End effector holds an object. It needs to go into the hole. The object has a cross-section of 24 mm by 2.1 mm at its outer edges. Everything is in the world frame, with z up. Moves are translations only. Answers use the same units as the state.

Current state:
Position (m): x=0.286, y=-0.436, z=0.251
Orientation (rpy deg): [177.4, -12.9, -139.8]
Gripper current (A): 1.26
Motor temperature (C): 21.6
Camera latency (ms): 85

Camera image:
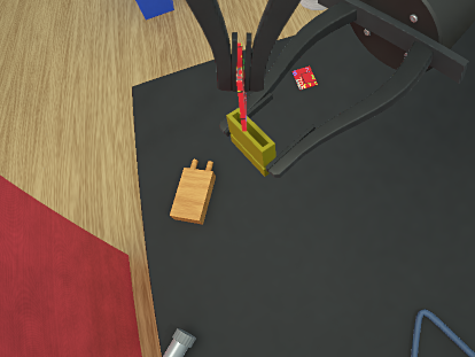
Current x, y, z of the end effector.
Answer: x=0.286, y=-0.436, z=0.251
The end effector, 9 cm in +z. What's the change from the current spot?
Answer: x=0.000, y=0.000, z=0.090
